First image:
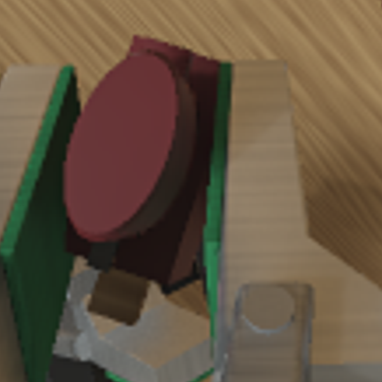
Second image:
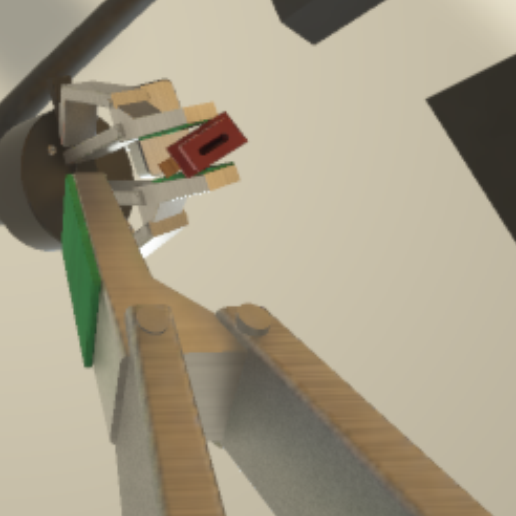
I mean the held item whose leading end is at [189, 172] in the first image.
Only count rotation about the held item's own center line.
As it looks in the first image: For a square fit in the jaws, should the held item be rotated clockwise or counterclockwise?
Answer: Counterclockwise
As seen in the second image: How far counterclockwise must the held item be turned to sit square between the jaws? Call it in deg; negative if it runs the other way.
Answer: -18.3
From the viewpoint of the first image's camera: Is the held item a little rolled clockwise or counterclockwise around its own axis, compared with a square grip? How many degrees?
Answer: Clockwise, 18.3°
